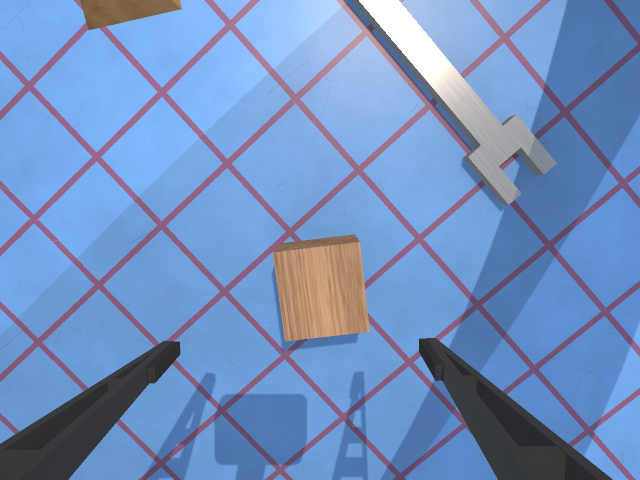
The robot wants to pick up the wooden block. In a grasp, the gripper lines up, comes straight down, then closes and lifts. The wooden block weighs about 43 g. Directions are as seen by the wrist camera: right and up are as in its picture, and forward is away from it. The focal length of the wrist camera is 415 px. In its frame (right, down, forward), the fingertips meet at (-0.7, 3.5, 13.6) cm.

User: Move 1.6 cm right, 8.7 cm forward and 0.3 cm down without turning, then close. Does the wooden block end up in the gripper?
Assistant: Yes.

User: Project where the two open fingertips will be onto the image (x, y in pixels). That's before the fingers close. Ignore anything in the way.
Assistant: (264, 311) and (409, 309)

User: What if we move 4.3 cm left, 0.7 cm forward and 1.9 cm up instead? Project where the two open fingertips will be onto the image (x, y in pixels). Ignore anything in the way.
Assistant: (63, 288) and (289, 285)

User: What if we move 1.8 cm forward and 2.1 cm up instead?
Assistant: (197, 277) and (406, 274)
